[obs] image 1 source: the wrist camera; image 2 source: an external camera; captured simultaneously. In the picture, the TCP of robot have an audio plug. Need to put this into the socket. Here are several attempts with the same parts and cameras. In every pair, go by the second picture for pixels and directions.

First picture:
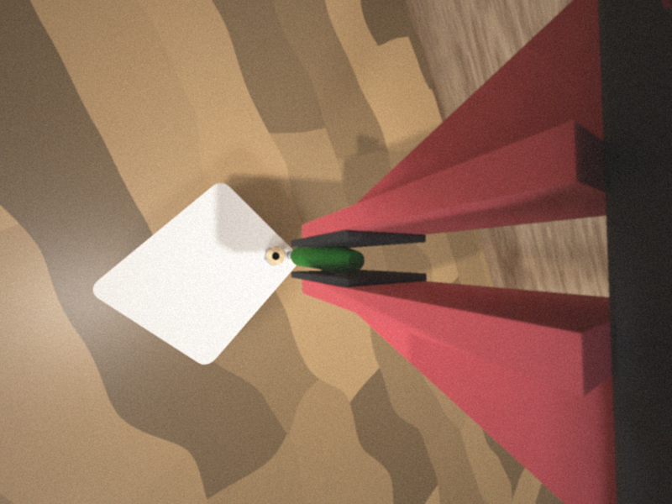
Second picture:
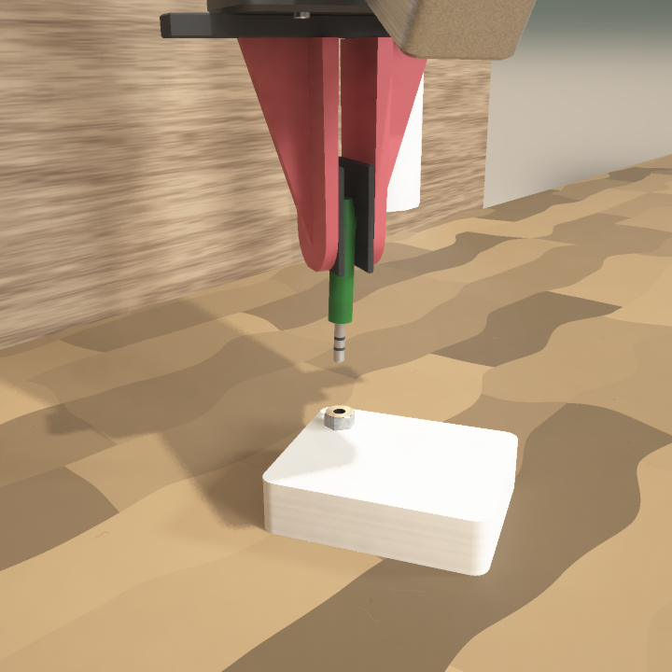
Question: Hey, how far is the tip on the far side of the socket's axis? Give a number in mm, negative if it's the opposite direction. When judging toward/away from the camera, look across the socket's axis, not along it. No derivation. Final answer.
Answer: 0

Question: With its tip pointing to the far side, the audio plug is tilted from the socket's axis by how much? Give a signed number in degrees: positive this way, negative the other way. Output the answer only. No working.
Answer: -1
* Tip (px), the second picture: (338, 361)
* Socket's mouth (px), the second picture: (339, 411)
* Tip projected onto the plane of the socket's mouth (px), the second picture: (339, 411)
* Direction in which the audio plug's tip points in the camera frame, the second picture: [-0.03, 0.95, 0.32]

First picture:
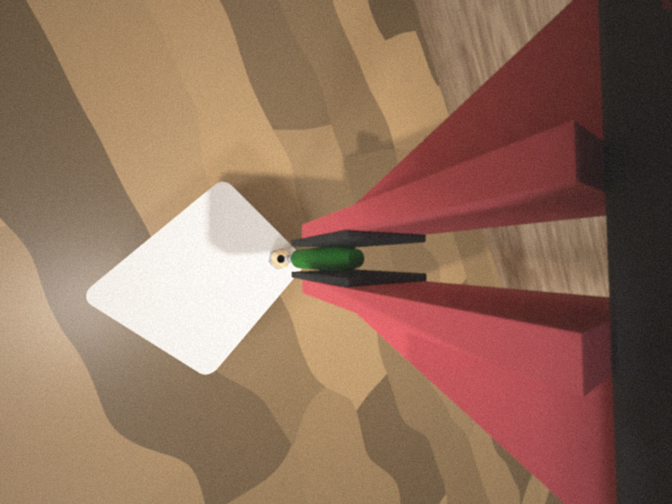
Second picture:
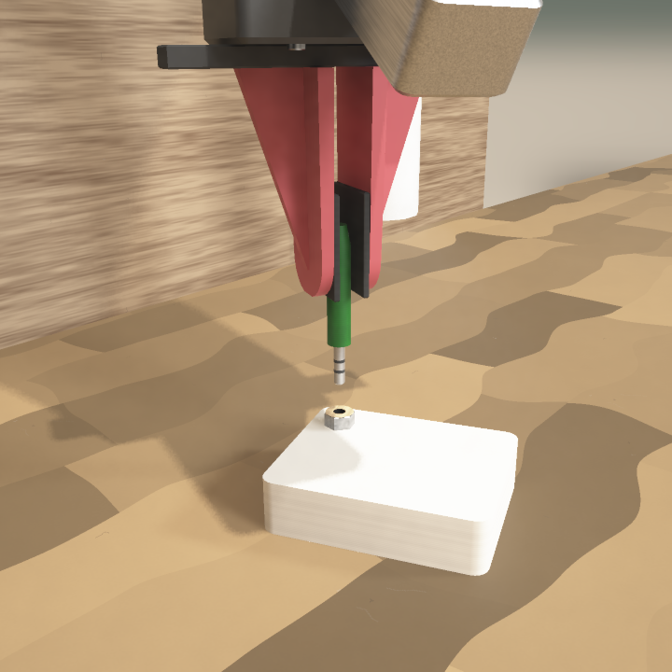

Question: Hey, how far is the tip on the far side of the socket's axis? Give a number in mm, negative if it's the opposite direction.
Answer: 0

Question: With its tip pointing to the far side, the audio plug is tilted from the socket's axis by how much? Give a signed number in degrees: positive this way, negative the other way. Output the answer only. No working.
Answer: 0
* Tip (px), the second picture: (339, 383)
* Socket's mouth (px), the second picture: (339, 411)
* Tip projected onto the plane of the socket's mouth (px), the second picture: (339, 411)
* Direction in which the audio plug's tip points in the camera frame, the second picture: [0.01, 0.94, 0.34]

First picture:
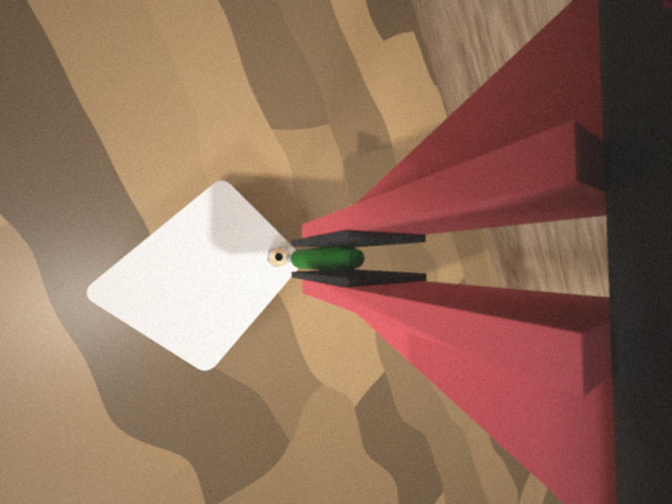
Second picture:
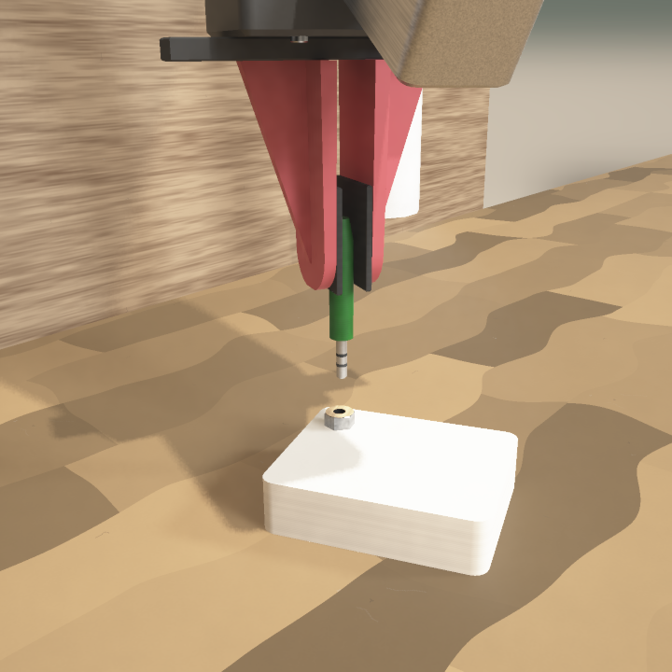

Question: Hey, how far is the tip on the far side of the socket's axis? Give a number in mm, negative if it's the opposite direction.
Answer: 1

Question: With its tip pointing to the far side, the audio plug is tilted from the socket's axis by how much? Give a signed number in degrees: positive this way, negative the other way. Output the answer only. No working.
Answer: 0
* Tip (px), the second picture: (341, 377)
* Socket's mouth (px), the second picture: (339, 411)
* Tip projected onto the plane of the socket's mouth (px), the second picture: (341, 410)
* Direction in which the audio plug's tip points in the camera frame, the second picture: [0.01, 0.94, 0.34]

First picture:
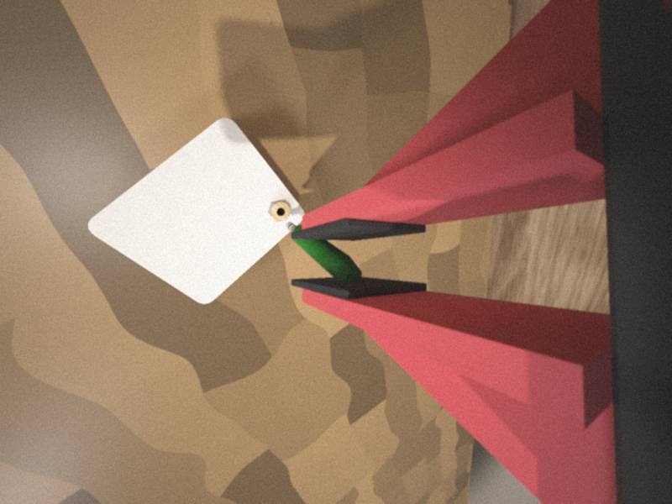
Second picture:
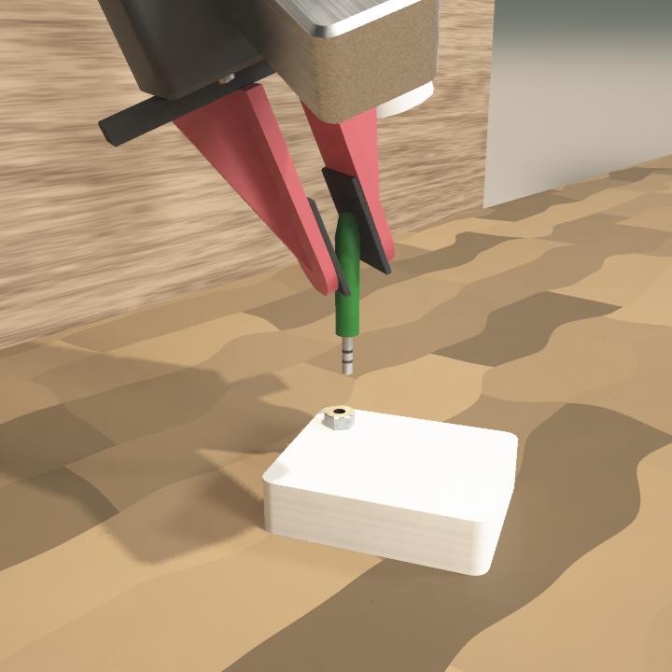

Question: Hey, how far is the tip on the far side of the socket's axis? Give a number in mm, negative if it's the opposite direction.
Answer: 1

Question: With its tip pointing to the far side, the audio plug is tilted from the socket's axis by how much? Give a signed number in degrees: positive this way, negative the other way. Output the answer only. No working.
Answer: 0
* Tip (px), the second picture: (347, 373)
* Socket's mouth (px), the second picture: (339, 411)
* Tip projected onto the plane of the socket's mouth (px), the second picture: (347, 409)
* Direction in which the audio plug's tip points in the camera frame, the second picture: [0.01, 0.94, 0.34]
